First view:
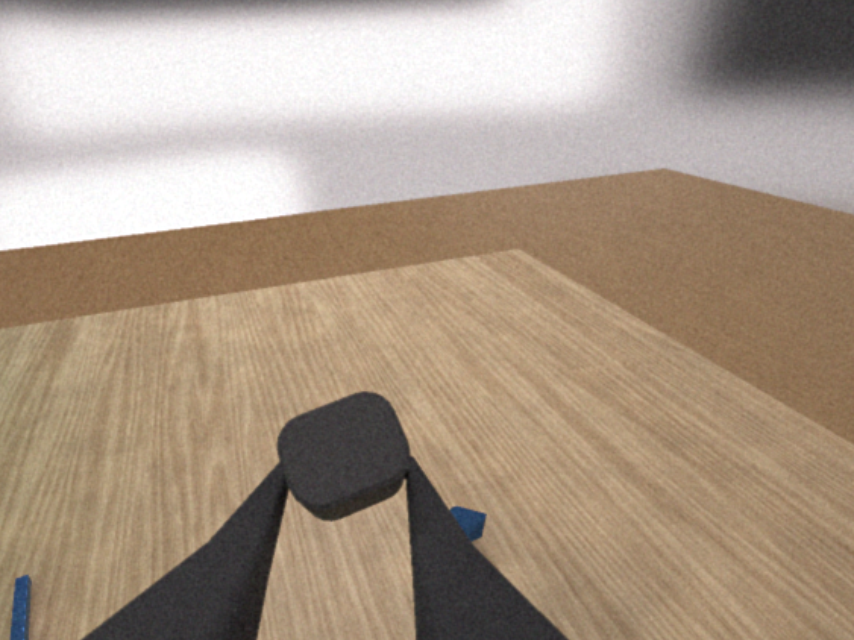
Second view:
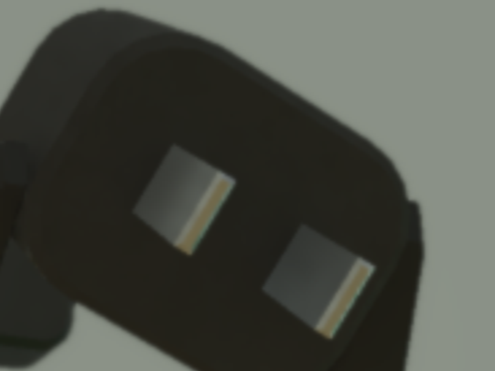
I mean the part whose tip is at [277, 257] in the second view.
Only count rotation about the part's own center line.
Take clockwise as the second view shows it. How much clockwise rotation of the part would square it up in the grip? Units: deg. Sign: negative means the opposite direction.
-22
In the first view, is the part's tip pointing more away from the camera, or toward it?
away
